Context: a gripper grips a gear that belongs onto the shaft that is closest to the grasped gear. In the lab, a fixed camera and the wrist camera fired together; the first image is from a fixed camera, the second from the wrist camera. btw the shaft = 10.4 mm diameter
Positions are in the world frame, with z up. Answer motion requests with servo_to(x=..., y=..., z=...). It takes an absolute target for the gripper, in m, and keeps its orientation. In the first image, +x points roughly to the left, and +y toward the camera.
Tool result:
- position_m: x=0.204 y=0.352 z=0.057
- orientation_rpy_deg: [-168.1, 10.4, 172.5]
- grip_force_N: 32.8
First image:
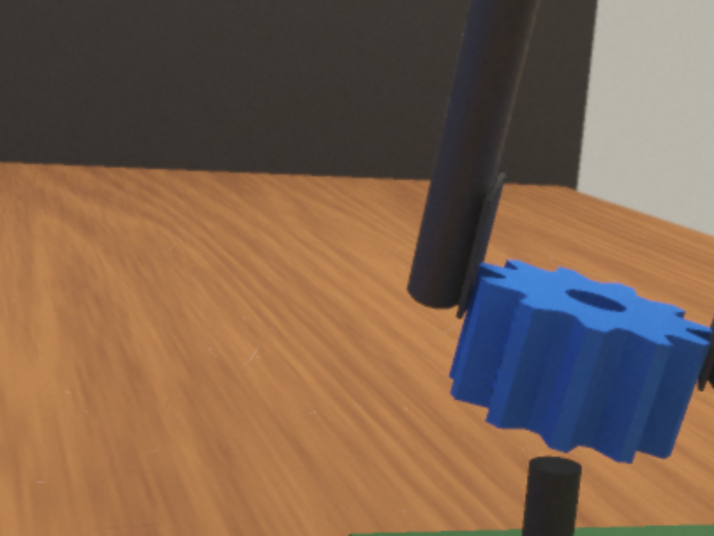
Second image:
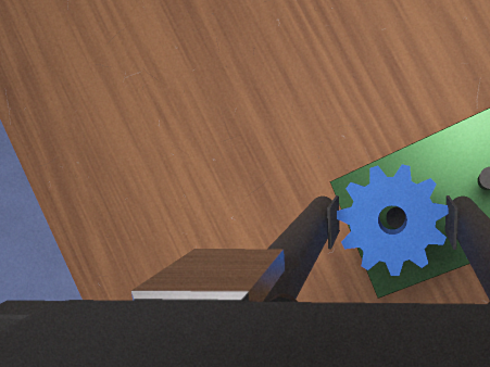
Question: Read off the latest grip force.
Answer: 32.8 N
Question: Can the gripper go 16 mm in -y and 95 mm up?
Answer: servo_to(x=0.204, y=0.336, z=0.152)
